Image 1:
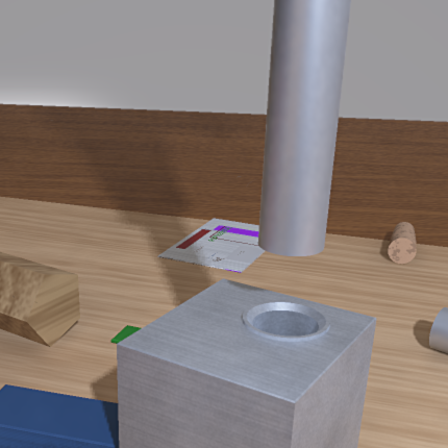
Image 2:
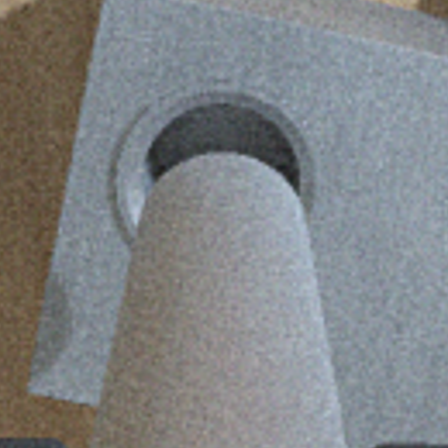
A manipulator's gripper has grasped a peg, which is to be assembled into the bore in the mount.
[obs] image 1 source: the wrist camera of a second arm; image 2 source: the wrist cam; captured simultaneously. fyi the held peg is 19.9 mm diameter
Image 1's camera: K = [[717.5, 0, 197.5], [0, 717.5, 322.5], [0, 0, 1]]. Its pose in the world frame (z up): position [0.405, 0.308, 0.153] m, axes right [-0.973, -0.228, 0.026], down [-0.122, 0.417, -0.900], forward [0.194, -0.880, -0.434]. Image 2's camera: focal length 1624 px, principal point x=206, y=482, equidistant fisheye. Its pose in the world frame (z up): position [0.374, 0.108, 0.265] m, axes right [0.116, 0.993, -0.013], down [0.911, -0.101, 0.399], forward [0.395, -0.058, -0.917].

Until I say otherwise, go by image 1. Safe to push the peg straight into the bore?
Yes. It's lined up and straight, so guide it straight in.
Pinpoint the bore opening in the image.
x=286, y=318
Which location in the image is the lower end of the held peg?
x=290, y=245
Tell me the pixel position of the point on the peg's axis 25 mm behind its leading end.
x=298, y=162
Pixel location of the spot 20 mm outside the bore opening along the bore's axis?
x=291, y=259
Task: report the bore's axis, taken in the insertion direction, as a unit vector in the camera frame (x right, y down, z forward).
[-0.03, 0.90, 0.43]
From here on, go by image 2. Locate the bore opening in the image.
x=220, y=184
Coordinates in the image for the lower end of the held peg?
x=222, y=235
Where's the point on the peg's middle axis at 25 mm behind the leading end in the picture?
x=220, y=298
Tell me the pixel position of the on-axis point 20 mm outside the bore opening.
x=220, y=222
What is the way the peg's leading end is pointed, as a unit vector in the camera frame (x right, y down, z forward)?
[0.01, -0.40, 0.92]
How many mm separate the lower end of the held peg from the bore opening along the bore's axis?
24.5 mm
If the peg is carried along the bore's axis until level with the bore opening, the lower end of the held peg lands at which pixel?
x=222, y=188
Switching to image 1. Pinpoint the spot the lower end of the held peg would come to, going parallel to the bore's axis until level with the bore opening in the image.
x=284, y=318
